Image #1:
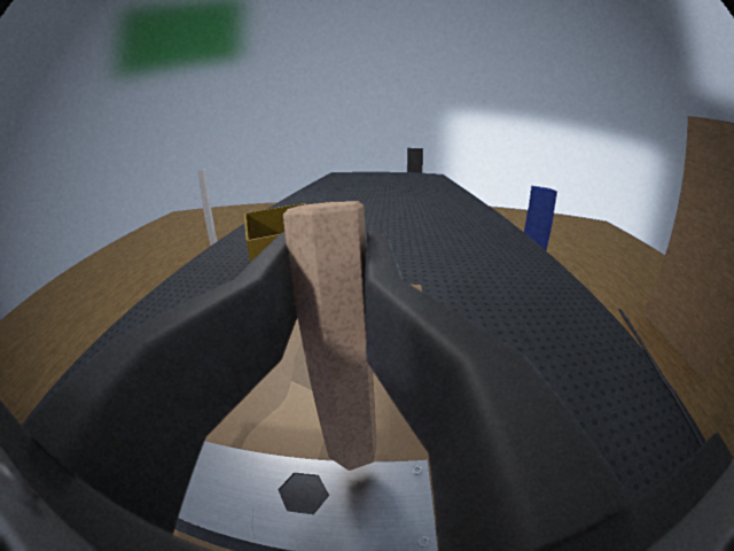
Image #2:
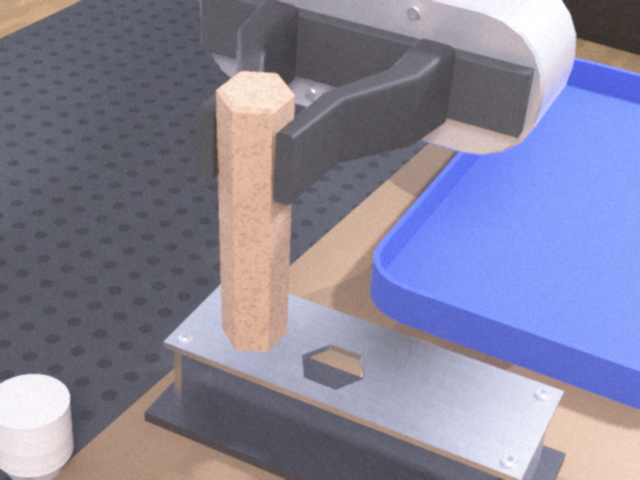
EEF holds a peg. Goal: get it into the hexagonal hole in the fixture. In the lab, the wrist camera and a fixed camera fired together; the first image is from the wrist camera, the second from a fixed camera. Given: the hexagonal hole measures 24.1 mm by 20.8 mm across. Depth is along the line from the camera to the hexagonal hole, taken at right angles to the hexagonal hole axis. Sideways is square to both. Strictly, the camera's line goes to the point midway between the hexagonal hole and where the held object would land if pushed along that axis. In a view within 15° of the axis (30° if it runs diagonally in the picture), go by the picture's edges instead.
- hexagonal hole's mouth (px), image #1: (303, 492)
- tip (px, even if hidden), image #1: (353, 451)
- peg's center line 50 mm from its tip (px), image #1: (340, 361)
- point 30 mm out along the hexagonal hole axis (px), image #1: (287, 468)
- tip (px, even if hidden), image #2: (254, 332)
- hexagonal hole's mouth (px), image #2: (333, 366)
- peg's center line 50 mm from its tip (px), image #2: (254, 219)
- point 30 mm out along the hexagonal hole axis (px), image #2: (339, 297)
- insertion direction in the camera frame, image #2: [-0.06, 0.82, 0.57]
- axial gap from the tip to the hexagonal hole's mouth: 17 mm
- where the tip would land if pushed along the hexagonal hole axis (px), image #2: (252, 370)
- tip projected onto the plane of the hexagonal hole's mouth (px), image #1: (355, 466)
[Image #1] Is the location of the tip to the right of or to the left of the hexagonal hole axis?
right
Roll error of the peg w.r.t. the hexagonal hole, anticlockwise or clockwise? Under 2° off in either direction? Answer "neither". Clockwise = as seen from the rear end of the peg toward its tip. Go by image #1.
anticlockwise
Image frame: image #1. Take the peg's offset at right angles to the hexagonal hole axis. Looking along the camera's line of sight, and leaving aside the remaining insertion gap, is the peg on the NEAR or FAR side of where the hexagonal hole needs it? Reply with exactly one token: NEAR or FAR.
FAR
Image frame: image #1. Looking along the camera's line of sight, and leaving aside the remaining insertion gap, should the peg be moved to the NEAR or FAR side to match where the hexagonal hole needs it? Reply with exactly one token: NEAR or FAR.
NEAR
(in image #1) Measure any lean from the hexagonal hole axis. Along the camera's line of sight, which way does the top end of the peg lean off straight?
Away from the camera
